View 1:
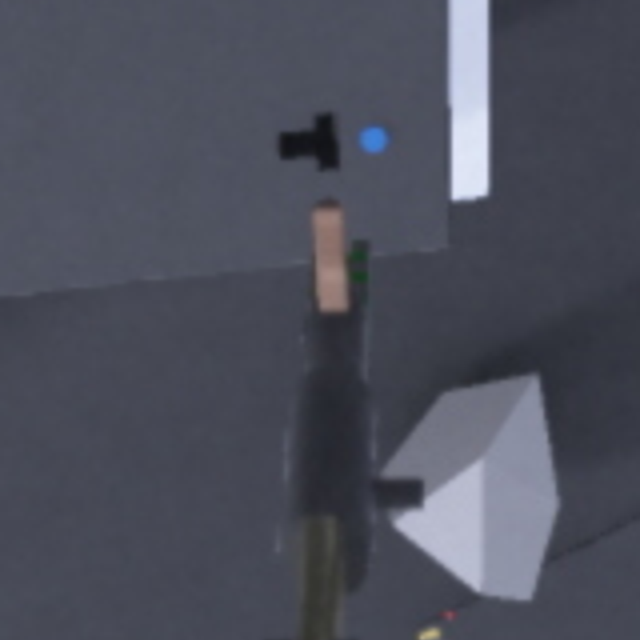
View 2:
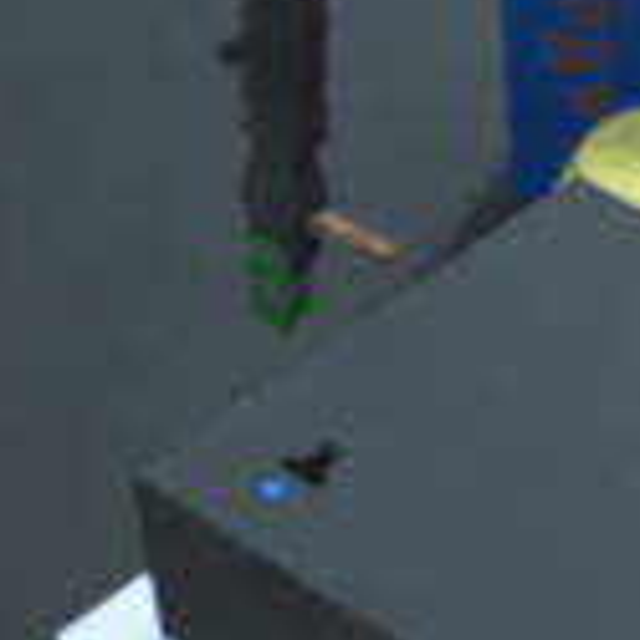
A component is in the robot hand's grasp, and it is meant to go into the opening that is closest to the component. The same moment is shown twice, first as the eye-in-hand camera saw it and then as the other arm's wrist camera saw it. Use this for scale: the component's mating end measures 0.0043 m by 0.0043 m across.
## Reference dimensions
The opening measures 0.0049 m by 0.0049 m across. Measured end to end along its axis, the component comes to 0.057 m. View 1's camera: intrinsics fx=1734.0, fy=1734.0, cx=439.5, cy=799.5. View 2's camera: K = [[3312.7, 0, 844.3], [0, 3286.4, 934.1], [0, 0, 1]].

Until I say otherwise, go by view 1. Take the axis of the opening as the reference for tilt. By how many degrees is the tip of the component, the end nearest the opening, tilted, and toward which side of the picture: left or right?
10° to the right
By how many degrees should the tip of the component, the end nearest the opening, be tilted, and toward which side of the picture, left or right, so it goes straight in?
10° to the left
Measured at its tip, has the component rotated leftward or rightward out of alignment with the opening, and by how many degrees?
Rightward, 10°
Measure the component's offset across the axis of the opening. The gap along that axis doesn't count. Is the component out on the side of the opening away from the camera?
Yes
